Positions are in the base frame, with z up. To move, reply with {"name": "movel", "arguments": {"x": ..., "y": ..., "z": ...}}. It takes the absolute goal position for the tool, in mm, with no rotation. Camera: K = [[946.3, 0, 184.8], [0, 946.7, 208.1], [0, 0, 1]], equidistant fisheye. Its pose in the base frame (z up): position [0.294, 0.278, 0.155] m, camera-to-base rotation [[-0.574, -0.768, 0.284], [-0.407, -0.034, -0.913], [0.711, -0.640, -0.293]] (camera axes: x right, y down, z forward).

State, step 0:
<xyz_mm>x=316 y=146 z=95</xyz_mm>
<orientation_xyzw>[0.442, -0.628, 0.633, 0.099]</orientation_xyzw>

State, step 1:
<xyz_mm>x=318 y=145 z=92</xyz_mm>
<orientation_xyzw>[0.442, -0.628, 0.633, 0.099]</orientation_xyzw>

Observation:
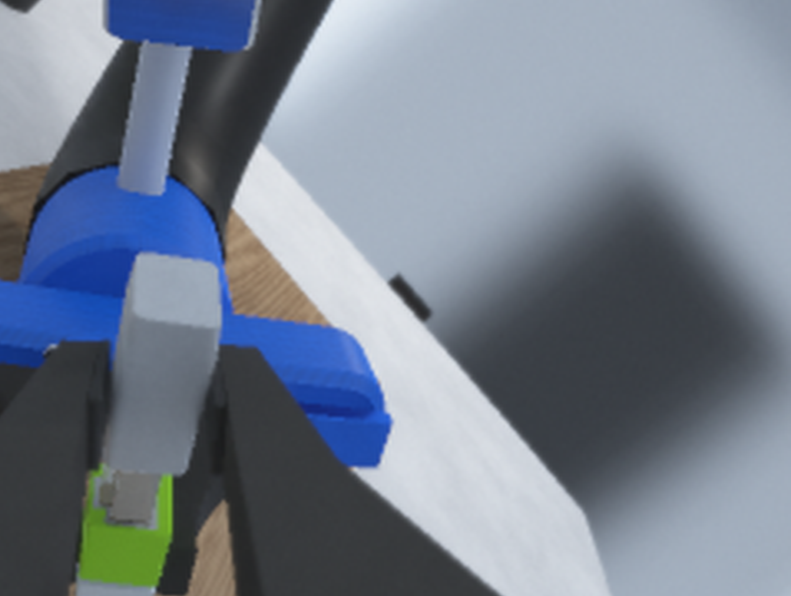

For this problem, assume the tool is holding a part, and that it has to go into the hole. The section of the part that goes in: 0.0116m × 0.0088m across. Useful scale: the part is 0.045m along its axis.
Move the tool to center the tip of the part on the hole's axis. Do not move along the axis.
{"name": "movel", "arguments": {"x": 319, "y": 143, "z": 92}}
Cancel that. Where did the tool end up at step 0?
x=316 y=146 z=95
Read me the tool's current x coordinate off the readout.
318 mm
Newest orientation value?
[0.442, -0.628, 0.633, 0.099]
